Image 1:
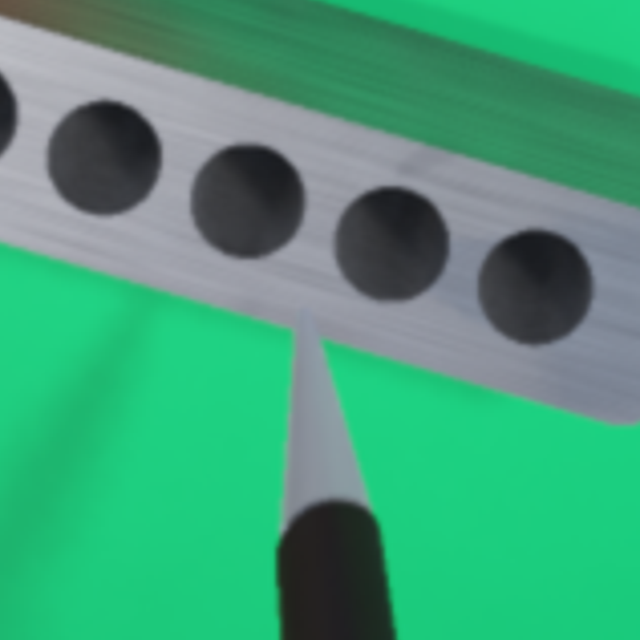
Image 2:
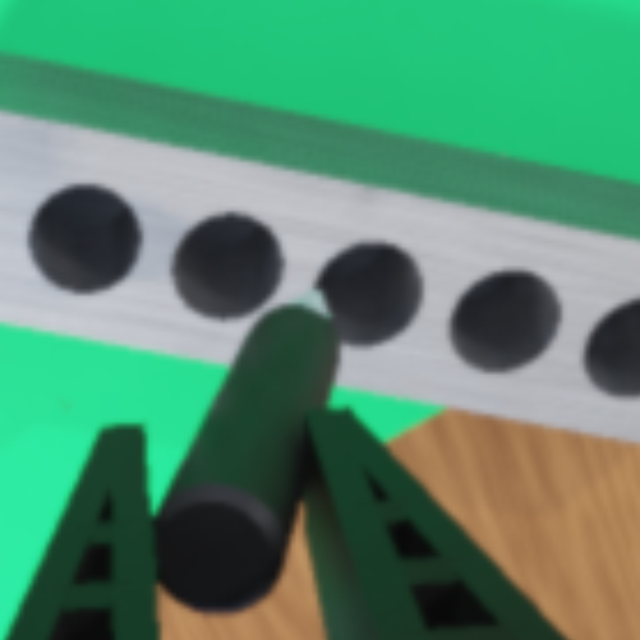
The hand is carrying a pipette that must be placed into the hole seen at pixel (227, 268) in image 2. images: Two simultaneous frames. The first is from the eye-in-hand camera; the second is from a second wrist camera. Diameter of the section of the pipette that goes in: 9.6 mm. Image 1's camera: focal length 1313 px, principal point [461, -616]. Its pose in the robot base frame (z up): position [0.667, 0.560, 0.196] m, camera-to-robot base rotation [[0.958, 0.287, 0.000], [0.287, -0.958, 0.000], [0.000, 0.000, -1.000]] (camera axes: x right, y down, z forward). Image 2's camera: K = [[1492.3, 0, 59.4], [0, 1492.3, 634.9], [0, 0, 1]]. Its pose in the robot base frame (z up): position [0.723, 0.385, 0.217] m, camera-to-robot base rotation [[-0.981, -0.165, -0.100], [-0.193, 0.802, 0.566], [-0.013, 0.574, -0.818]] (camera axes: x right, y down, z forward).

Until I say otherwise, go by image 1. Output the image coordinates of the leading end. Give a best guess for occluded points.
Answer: [303, 314]
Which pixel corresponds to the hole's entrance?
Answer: [391, 244]
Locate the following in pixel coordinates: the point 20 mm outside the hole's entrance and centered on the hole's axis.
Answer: [382, 361]
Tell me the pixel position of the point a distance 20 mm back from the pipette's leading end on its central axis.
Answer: [321, 481]
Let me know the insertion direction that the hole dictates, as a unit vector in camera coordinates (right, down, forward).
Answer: [0.00, 0.00, 1.00]
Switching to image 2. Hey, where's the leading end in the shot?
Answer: [313, 297]
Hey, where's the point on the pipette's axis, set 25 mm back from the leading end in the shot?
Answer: [293, 348]
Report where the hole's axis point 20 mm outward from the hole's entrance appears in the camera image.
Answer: [240, 330]
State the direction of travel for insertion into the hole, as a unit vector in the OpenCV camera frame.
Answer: [0.01, -0.57, 0.82]
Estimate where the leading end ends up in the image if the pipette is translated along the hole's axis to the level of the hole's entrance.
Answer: [302, 260]
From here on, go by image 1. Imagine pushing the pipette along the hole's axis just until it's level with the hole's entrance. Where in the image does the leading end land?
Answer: [315, 245]
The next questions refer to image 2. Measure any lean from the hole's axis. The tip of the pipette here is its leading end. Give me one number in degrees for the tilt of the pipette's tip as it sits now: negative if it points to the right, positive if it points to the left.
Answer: -9°
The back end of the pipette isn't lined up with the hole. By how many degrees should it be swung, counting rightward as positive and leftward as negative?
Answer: +9°
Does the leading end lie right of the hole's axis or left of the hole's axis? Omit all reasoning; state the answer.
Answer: right
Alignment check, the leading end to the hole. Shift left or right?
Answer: left
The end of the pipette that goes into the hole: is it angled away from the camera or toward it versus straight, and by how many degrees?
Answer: Away from the camera, 13°
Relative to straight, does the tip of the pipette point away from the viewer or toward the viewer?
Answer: away
